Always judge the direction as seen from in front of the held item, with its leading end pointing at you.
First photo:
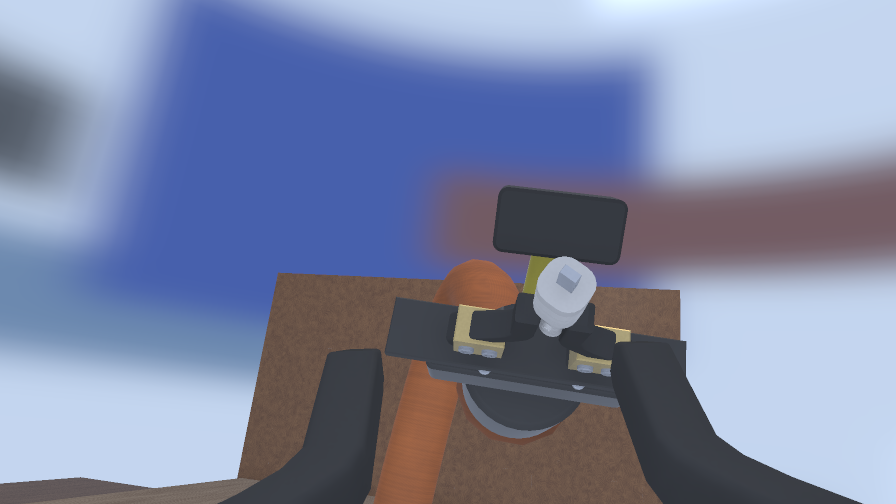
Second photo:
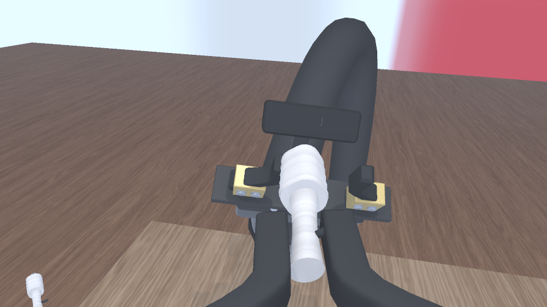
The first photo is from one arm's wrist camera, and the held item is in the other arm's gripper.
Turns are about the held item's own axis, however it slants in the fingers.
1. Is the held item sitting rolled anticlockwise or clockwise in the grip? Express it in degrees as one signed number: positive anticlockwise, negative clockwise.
-30.0
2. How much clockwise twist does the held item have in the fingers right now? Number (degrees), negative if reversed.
30.0
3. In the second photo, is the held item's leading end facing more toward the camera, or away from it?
away
